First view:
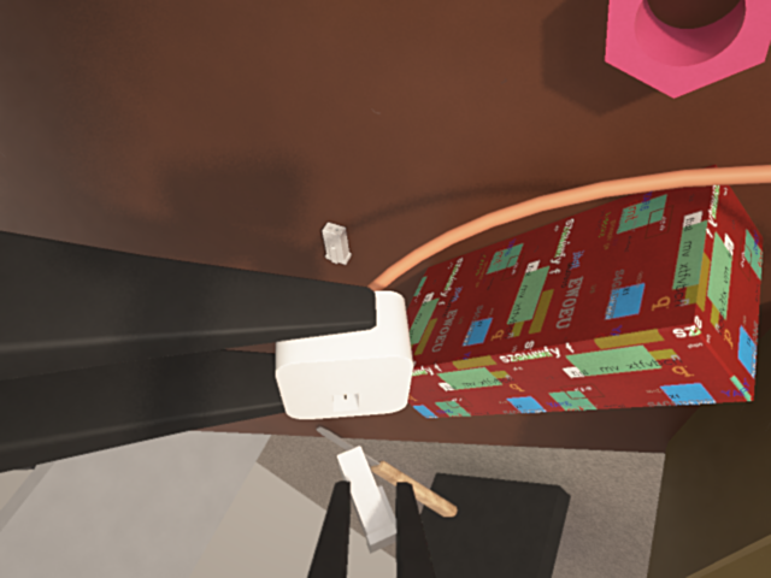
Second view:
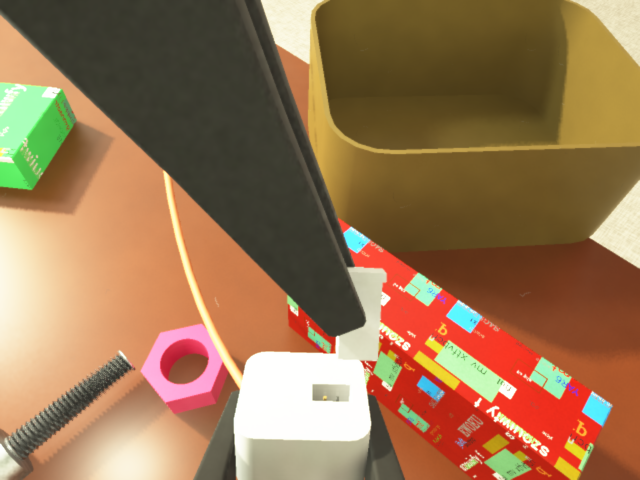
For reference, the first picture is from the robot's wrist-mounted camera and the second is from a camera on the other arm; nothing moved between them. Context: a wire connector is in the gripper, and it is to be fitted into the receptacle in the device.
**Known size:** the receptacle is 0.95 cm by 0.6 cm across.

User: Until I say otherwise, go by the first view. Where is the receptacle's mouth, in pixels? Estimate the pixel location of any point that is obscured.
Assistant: (345, 402)
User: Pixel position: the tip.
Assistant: (348, 456)
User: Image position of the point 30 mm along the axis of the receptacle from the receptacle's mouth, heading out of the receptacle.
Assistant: (354, 541)
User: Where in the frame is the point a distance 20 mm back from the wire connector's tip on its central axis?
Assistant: (383, 543)
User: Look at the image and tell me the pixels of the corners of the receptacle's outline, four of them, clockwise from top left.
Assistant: (332, 395), (358, 393), (358, 409), (333, 411)
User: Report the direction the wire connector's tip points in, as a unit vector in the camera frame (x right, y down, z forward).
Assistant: [-0.39, -0.77, 0.50]
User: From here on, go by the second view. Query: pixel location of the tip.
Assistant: (356, 356)
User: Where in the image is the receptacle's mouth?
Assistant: (331, 392)
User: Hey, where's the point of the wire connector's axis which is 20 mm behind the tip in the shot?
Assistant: (361, 270)
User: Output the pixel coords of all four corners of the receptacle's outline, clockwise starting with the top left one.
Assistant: (312, 383), (350, 384), (352, 402), (311, 401)
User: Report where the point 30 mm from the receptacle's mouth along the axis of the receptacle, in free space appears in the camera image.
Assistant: (339, 283)
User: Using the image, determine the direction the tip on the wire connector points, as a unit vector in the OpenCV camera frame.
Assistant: [-0.05, 0.99, 0.11]
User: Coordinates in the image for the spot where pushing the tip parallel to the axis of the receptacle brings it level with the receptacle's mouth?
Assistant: (352, 393)
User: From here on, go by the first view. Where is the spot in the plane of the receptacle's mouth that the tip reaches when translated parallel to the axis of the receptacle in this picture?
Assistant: (346, 411)
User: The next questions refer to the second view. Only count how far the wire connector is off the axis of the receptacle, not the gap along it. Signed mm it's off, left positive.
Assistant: -5.0 mm
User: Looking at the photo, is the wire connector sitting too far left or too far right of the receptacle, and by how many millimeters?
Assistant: Too far right, 5.0 mm
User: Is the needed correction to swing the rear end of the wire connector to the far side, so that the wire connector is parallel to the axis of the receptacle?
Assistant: no
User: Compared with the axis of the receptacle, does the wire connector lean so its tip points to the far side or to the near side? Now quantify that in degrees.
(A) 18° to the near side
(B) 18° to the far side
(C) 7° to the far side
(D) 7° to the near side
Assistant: A
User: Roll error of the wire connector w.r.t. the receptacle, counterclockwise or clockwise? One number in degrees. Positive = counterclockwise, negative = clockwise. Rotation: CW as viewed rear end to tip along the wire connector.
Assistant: 1
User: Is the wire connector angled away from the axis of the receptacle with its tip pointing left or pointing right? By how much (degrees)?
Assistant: right, 1°
